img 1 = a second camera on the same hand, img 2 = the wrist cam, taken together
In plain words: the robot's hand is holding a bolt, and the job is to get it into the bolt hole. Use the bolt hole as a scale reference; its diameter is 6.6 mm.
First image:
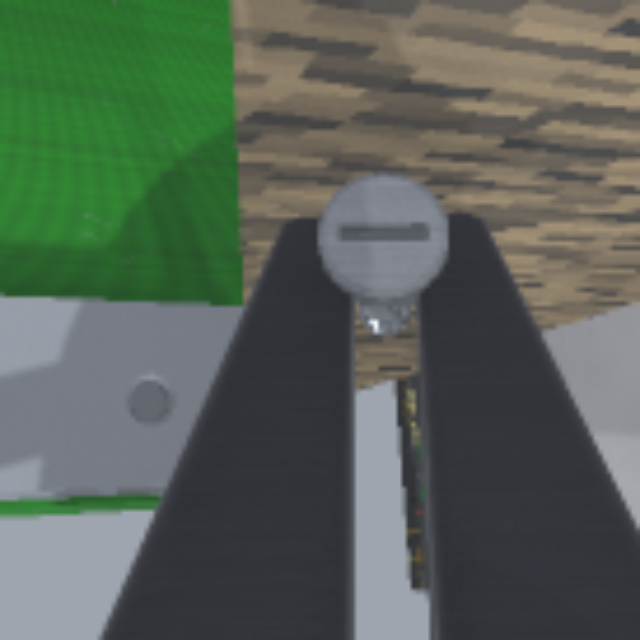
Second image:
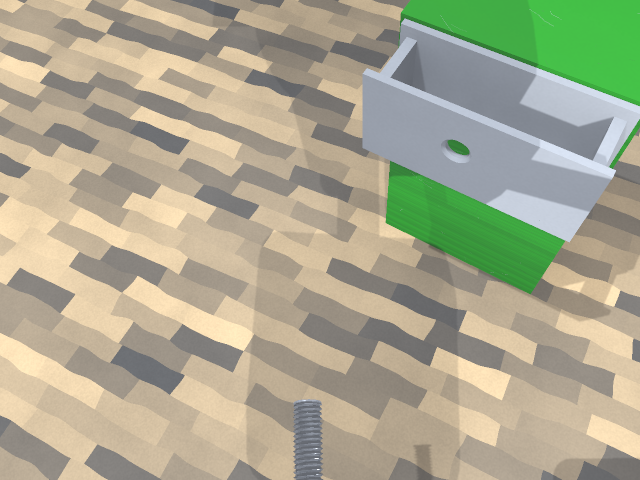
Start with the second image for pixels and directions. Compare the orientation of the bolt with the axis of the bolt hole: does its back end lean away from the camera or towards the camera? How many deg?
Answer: 6° towards
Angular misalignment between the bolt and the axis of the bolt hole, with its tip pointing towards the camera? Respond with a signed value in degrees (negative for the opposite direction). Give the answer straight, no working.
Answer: -6
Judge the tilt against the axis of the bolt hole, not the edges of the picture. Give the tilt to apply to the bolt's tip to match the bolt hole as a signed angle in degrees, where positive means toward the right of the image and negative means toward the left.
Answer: +33°
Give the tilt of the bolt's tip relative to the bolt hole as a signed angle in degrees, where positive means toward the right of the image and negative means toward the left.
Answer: -33°
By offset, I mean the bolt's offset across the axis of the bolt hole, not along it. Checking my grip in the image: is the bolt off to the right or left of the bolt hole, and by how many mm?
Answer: Right, 1.3 mm
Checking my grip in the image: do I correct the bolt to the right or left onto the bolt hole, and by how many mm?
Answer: Left, 1.3 mm
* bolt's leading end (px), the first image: (385, 310)
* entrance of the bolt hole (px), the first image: (151, 399)
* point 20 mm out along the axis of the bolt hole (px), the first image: (203, 381)
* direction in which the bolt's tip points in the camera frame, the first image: [0.00, 0.28, 0.96]
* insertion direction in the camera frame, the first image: [-0.55, 0.26, 0.79]
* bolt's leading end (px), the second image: (307, 402)
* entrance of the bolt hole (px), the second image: (455, 151)
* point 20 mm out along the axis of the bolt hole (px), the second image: (418, 210)
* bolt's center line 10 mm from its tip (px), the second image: (308, 453)
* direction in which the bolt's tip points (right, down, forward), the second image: [-0.03, -0.89, 0.45]
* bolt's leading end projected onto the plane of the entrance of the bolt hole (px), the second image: (460, 154)
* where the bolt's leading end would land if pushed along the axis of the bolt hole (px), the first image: (143, 397)
